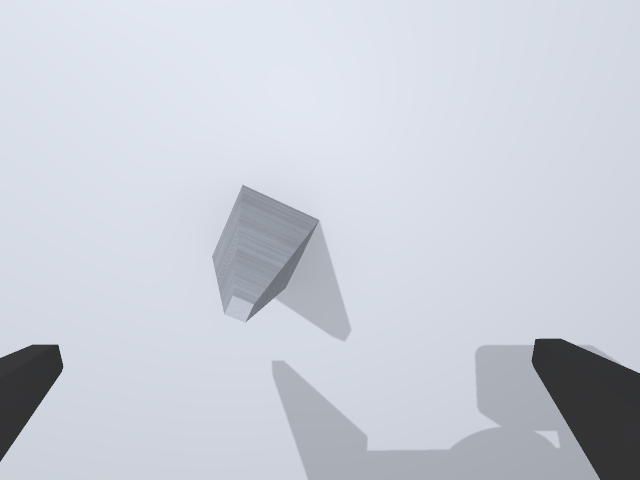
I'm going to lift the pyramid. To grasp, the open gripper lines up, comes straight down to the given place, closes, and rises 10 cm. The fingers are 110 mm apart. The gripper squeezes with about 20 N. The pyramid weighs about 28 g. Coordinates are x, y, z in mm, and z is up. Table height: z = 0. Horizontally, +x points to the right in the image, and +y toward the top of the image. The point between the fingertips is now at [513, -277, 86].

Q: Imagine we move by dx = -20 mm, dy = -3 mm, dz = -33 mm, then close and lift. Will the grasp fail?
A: No.

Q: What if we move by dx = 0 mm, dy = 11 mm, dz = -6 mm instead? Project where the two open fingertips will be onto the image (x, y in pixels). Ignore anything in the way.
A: [65, 299] and [529, 294]

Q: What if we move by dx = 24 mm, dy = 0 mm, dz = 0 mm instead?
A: [164, 355] and [635, 349]

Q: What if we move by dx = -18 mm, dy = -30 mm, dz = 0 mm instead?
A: [11, 456] and [443, 450]

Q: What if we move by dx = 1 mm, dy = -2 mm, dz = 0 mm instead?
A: [66, 363] and [535, 357]

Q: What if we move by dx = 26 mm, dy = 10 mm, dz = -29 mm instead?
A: [199, 267] and [578, 262]

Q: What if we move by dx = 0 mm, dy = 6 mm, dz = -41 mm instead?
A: [129, 264] and [475, 260]
